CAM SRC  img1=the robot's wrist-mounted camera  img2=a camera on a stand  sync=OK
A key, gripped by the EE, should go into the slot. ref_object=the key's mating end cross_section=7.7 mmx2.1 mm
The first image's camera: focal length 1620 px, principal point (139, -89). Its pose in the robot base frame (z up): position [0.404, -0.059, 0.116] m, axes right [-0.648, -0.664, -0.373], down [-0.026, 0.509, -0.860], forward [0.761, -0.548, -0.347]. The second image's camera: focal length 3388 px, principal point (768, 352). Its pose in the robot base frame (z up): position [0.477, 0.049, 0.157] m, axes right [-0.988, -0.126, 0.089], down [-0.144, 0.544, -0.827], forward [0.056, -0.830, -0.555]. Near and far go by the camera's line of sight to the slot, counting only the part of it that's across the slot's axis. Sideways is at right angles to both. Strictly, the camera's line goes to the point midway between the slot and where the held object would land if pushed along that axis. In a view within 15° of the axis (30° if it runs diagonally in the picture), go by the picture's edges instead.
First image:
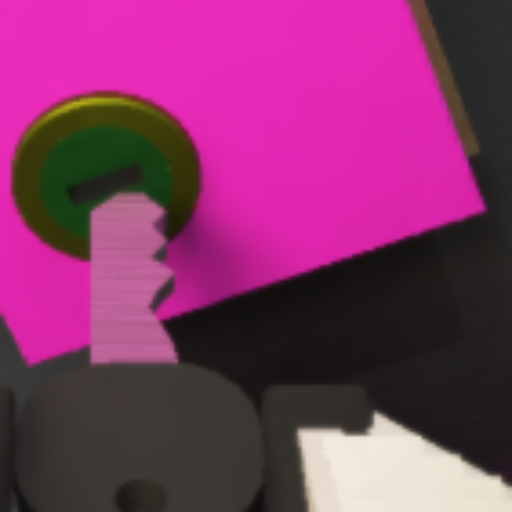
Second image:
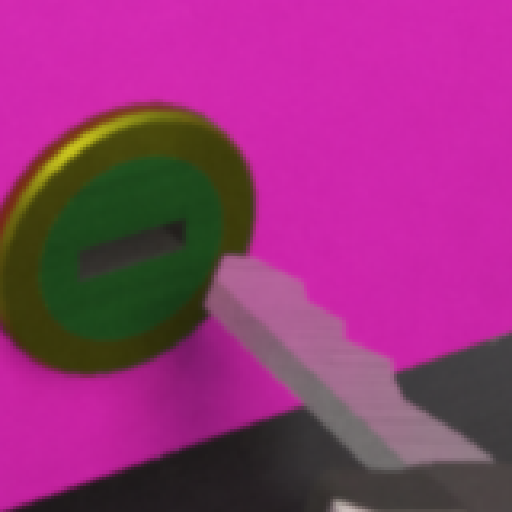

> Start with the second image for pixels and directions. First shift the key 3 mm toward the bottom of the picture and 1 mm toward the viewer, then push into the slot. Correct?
Not yet. Swing the key's tail end 2 degrees toward the viewer, pivoting on its tip. Twist it 22 degrees anticlockwise, as seen from its tail end. Then make that move, and guide it straight in.
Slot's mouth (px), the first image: (105, 184)
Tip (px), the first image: (130, 202)
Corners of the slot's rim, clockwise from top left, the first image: (65, 187), (137, 162), (146, 181), (74, 206)
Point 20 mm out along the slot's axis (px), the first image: (103, 300)
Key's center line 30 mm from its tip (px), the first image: (137, 416)
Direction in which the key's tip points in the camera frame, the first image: [-0.03, -0.41, 0.91]
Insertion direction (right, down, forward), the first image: [-0.01, -0.37, 0.93]
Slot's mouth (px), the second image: (132, 249)
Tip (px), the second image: (232, 270)
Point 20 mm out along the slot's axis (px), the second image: (297, 398)
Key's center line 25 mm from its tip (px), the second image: (452, 481)
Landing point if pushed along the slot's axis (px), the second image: (174, 219)
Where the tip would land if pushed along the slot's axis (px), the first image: (130, 164)
